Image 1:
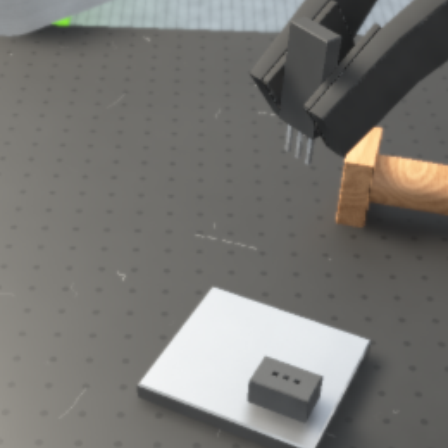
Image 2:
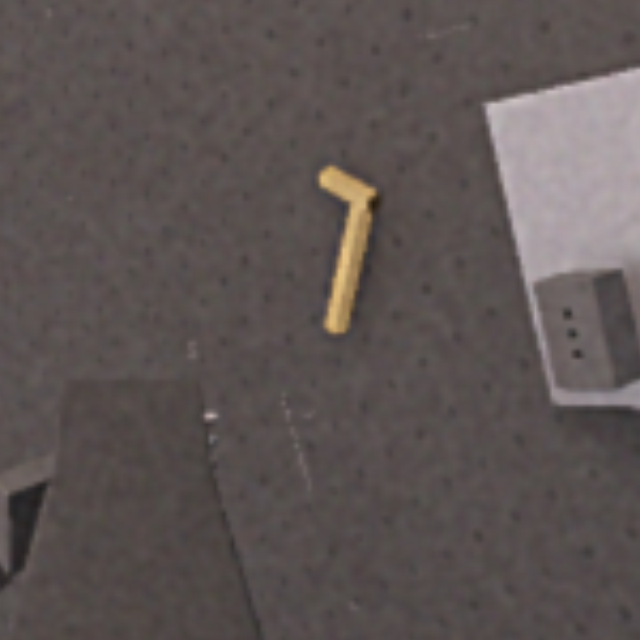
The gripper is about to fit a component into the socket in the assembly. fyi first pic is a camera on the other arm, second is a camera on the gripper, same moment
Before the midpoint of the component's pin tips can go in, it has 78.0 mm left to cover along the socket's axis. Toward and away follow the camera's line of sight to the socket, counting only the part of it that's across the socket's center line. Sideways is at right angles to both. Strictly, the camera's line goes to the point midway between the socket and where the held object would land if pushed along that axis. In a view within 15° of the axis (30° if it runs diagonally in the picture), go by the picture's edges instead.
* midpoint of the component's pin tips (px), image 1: (297, 156)
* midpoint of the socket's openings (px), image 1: (286, 377)
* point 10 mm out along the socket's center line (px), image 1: (289, 353)
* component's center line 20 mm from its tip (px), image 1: (308, 84)
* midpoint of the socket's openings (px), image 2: (572, 335)
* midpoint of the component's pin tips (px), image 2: (214, 440)
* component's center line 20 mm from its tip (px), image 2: (93, 489)
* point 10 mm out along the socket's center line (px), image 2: (537, 348)
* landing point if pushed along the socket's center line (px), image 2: (554, 317)
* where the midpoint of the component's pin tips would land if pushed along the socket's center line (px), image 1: (272, 379)
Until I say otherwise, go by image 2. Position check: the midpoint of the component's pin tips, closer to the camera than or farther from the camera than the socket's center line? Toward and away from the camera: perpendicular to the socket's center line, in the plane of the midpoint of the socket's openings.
farther
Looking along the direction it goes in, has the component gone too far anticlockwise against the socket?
No
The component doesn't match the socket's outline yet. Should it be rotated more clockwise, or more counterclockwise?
It should be rotated more counterclockwise.
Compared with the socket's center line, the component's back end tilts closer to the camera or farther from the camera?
farther
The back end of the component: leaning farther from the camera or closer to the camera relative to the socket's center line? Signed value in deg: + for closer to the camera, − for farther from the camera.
-2.0
